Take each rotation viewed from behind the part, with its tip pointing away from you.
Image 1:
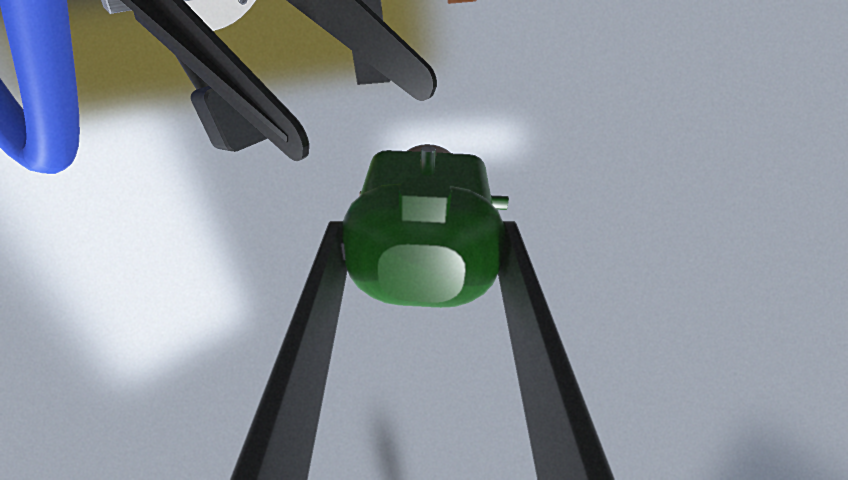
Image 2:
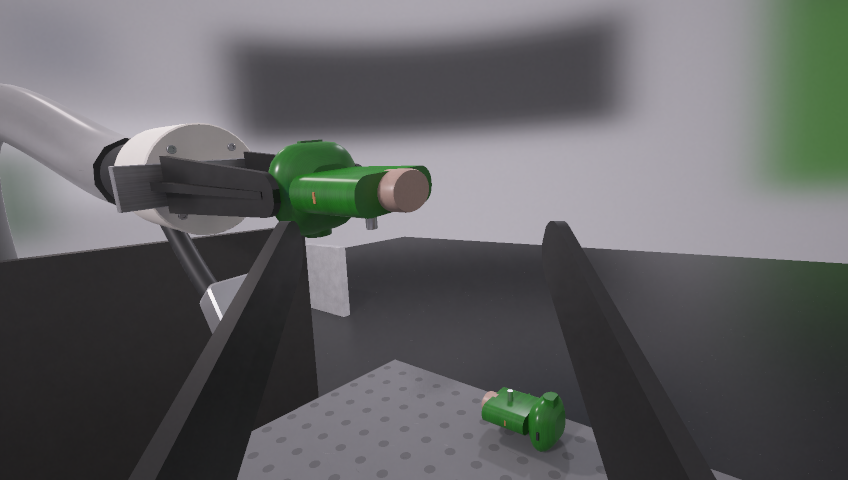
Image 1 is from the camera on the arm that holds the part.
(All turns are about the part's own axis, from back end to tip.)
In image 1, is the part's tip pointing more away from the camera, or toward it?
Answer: Away
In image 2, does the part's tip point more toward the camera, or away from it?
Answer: Toward
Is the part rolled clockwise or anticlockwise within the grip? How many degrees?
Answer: 2° clockwise
